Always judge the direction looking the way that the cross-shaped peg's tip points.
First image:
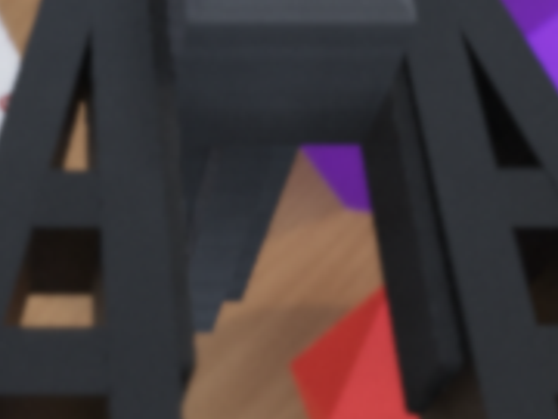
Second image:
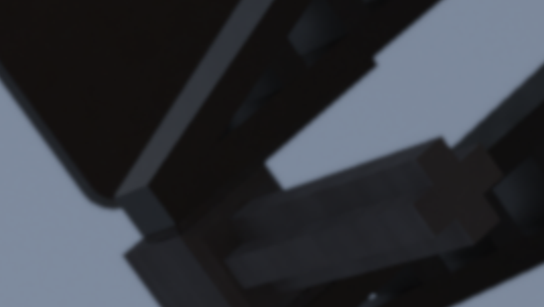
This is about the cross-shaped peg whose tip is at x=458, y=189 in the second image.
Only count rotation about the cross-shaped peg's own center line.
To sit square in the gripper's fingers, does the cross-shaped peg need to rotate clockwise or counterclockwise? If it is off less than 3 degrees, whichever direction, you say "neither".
neither
